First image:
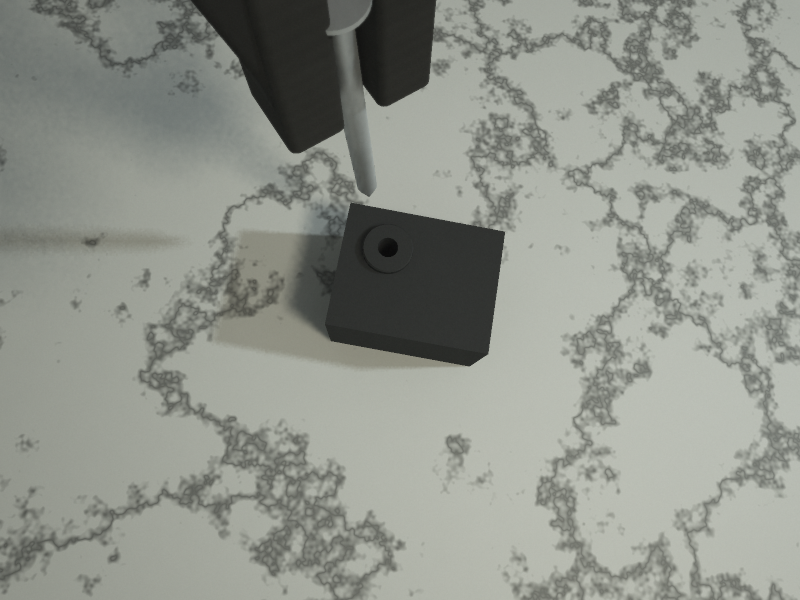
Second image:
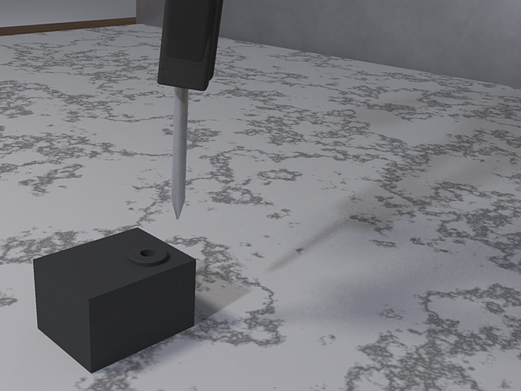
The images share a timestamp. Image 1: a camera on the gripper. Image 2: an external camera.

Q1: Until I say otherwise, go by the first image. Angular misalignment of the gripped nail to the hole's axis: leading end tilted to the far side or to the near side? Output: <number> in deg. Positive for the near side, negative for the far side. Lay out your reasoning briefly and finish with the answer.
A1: If it were straight, the gripped nail would be seen about 24° from end-on
It's seen about 21° from end-on
Its rear end leans 24 - 21 = 3° to the near side, so its leading end points to the far side
So: -3
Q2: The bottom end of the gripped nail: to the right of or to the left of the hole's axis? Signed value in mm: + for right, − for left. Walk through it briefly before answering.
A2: Leading end at (369, 195), hole at (387, 247)
Gap along the axis ≈ 15.4 mm
Pushed straight in, it lands at (368, 216)
Its miss has a component of 21.5 px left
Scale that way ≈ 3.34 px/mm
Offset = 21.5 / 3.34 = 6.4 mm
So: -6.4
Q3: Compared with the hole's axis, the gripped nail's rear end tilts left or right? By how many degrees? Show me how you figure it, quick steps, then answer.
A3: Leading end at (369, 195)
50 mm back along its center line: (351, 99)
If it were straight, that would be at (371, 87)
The difference has a component of 19.3 px left
At about 5.29 px/mm, that's 19.3 / 5.29 = 3.6 mm
Its rear end leans asin(3.6 / 50) = 4° that way, so its leading end points right
So: Left, 4°
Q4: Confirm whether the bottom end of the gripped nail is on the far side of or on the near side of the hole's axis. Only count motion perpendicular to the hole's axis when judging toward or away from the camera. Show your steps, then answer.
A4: The first image: leading end at (369, 195), hole at (387, 247)
The second image: leading end at (177, 219), hole at (147, 253)
Let g be the gap along the axis, d the offset away from the first image's camera, and s the offset to the right in the first image
s ≈ -6.5 mm
In the first image it looks 13.5 mm out along the axis: 0.32 g + 0.94 d + 0.06 s = 13.5
In the second image it looks 12.7 mm out along the axis: 0.89 g - 0.32 d - 0.31 s = 12.7
Solving: g = 15.4 mm, d = 9.5 mm
So: Far side
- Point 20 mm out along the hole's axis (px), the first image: (391, 223)
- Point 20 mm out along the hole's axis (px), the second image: (148, 205)
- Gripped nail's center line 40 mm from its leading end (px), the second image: (180, 115)
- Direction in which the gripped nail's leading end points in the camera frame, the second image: [-0.06, 0.96, 0.28]
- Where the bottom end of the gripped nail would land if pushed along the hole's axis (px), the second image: (176, 255)
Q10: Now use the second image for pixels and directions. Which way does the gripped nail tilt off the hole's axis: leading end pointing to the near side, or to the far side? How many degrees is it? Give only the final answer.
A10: Near side, 5°
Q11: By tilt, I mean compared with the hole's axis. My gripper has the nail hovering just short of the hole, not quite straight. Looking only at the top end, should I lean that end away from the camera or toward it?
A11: Toward the camera.
